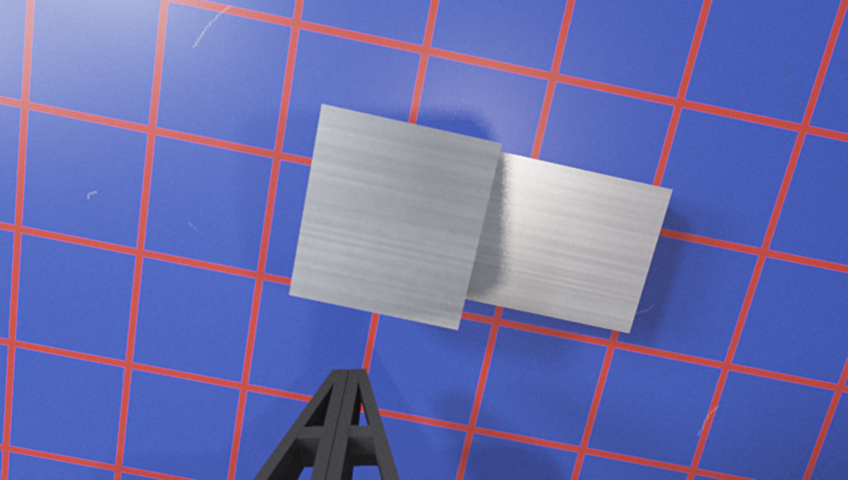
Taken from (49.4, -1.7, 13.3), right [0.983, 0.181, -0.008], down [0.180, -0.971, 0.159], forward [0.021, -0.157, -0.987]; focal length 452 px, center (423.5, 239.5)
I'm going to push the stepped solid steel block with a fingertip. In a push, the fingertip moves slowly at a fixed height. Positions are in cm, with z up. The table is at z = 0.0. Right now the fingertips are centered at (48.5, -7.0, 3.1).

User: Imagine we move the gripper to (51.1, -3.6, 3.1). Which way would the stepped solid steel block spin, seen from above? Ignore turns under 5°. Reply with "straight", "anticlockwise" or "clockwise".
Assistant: anticlockwise
